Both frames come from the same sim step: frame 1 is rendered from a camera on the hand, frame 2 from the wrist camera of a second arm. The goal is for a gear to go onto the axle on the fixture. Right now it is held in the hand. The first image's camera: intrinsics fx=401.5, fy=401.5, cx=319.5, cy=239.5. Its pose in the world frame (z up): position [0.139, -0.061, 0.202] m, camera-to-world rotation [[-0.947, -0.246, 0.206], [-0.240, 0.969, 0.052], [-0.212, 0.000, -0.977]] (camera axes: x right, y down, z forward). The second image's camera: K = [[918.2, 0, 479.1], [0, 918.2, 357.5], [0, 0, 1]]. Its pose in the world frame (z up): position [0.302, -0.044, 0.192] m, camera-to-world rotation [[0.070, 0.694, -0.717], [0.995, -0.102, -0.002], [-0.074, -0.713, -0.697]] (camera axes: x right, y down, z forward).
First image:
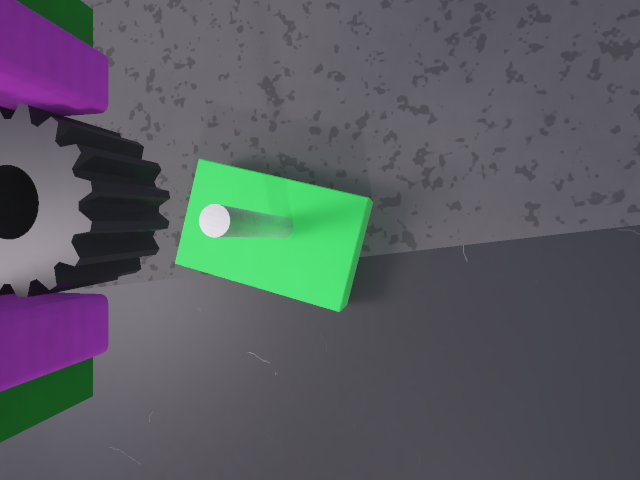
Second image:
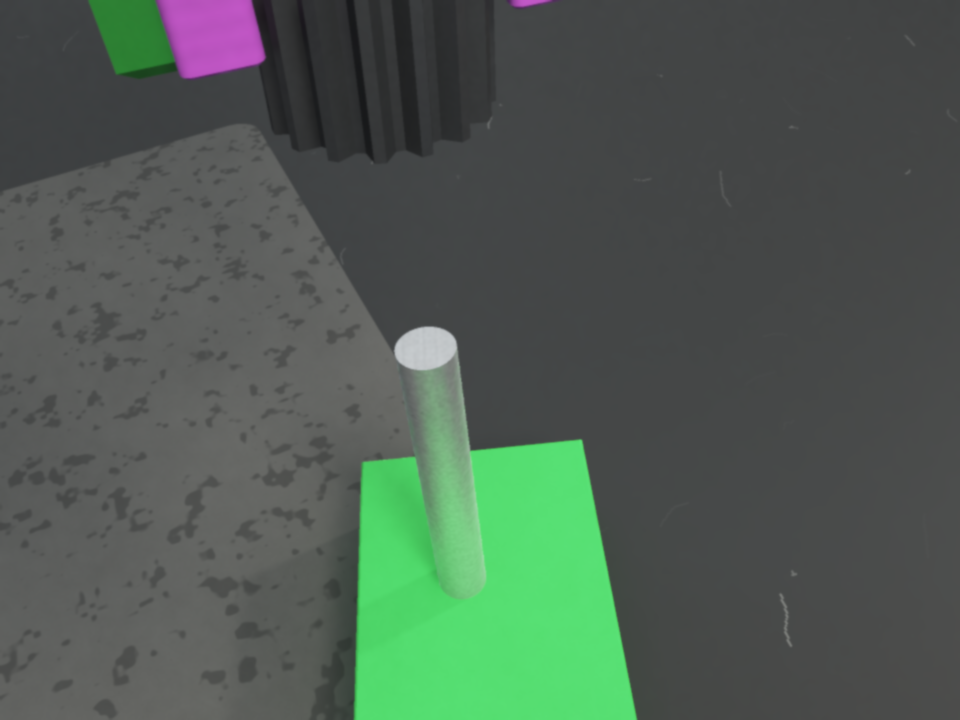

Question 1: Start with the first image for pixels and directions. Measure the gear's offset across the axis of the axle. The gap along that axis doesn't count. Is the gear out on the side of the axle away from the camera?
Yes

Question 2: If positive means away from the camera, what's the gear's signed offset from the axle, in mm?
+1 mm

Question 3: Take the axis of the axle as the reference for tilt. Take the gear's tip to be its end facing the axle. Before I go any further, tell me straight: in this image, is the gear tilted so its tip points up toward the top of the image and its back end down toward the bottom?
Yes

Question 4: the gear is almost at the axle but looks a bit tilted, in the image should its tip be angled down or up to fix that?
its tip should be angled down.

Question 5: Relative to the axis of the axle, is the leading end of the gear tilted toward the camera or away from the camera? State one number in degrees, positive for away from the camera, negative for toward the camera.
1
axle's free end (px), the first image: [214, 220]
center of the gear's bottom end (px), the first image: [103, 206]
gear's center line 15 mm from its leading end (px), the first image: [32, 203]
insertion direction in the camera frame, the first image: [0.21, 0.00, 0.98]
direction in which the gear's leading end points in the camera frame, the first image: [0.20, -0.05, 0.98]
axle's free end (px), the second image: [425, 348]
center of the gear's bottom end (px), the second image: [382, 104]
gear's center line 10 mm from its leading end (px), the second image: [374, 27]
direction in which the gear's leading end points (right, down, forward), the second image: [0.03, 0.73, 0.68]
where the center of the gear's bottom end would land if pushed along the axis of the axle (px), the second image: [423, 353]
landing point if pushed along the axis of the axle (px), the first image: [211, 218]
